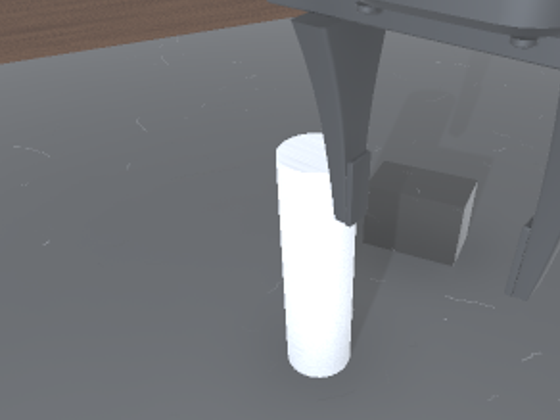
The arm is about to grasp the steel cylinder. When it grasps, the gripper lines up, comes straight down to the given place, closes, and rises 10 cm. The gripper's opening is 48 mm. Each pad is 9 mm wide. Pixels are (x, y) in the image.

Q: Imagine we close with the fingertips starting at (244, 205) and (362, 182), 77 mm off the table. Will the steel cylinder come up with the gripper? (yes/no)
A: no
